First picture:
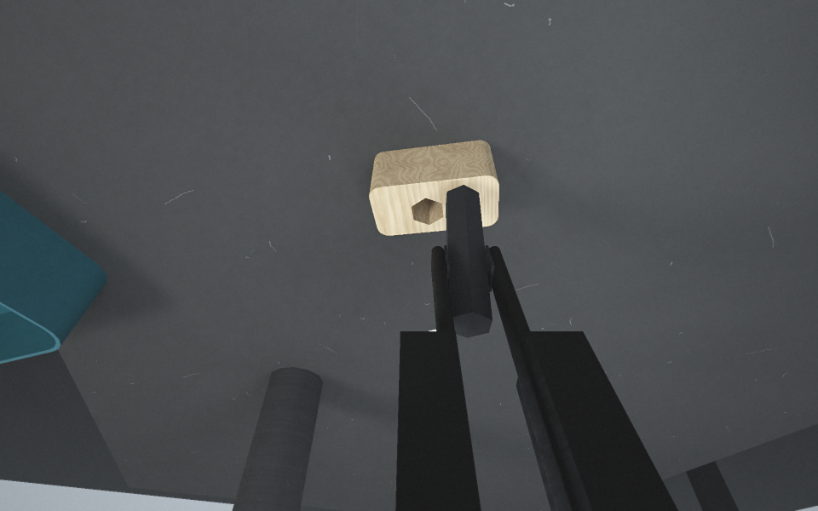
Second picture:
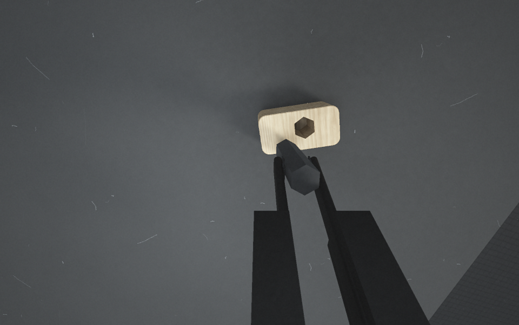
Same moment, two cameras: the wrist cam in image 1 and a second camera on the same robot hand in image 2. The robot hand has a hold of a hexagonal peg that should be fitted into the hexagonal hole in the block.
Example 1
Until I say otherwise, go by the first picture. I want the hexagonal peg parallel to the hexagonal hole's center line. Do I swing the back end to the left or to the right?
right
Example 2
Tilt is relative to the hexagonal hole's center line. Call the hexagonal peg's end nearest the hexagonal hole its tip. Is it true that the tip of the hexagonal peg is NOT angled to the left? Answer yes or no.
yes
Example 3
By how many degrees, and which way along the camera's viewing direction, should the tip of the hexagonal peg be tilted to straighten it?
3° away from the camera
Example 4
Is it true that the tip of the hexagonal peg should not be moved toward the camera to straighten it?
Yes
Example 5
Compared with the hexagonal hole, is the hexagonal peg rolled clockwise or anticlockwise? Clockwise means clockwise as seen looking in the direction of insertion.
clockwise
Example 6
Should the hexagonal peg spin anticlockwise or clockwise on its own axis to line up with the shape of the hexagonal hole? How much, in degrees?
8 degrees anticlockwise
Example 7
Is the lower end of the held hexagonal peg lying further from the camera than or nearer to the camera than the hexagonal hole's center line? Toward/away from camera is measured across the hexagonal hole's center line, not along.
nearer
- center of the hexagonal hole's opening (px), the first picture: (427, 211)
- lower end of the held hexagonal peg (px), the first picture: (461, 199)
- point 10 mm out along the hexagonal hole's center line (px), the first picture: (427, 225)
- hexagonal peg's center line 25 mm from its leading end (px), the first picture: (464, 238)
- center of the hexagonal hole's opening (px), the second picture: (304, 127)
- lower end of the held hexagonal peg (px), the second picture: (285, 149)
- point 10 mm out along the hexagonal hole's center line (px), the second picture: (307, 130)
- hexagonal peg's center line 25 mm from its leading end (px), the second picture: (291, 158)
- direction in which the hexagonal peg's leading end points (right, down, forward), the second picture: [-0.05, -0.28, 0.96]
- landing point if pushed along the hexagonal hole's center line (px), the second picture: (284, 146)
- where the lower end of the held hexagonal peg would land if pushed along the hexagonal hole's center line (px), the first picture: (460, 187)
